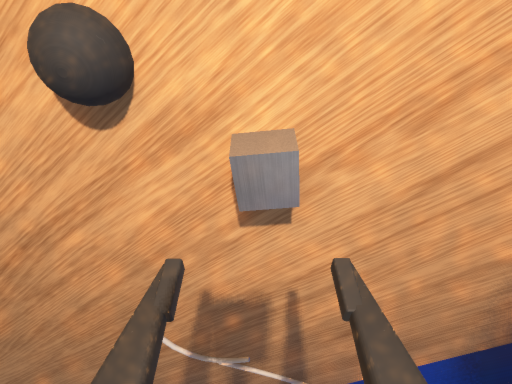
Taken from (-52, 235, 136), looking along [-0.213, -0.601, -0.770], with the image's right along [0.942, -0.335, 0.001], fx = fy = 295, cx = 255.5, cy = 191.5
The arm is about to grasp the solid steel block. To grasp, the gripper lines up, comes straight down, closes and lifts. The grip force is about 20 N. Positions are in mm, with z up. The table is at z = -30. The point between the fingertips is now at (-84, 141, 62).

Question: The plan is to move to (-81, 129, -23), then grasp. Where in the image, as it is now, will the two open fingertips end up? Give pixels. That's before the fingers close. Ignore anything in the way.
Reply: (221, 166) and (313, 165)

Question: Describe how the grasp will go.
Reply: It's held firmly, and lifts cleanly.

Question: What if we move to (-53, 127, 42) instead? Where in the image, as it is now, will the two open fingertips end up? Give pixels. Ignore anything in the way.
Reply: (265, 231) and (394, 230)

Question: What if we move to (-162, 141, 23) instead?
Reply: (74, 235) and (180, 234)
